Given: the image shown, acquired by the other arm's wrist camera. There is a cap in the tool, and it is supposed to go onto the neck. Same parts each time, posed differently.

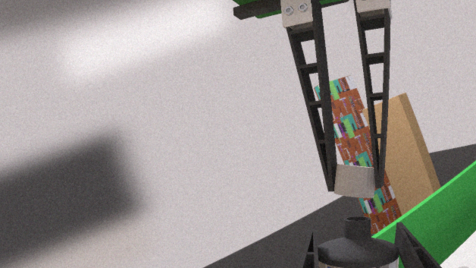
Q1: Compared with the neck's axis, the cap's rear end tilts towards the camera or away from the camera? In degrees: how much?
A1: away, 1.2 deg
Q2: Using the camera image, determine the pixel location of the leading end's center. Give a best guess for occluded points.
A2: (353, 195)
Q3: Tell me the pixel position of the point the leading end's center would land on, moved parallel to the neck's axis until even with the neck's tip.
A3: (353, 218)

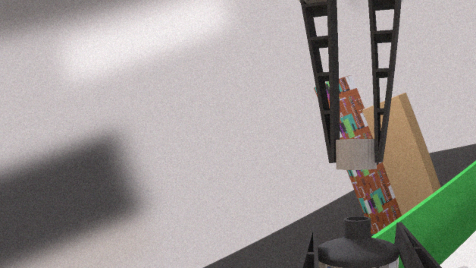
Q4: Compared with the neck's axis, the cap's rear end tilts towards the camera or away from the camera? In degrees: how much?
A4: towards, 0.2 deg
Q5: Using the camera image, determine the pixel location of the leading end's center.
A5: (356, 168)
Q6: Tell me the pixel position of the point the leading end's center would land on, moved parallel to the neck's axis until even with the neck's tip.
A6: (356, 218)
